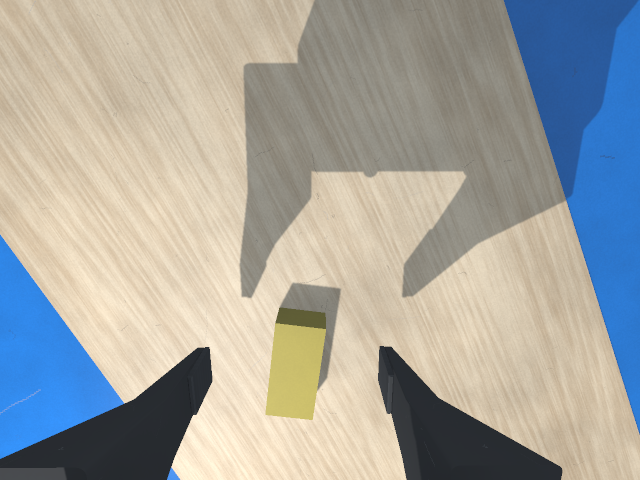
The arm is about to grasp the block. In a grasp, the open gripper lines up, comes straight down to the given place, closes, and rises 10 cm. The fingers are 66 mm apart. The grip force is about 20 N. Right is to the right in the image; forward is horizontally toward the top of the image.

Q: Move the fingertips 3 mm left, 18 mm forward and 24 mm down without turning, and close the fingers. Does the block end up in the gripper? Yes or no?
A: No

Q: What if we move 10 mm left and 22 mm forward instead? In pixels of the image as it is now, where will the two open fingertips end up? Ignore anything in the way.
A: (180, 312) and (354, 311)

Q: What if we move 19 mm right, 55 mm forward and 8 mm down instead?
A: (256, 221) and (429, 220)
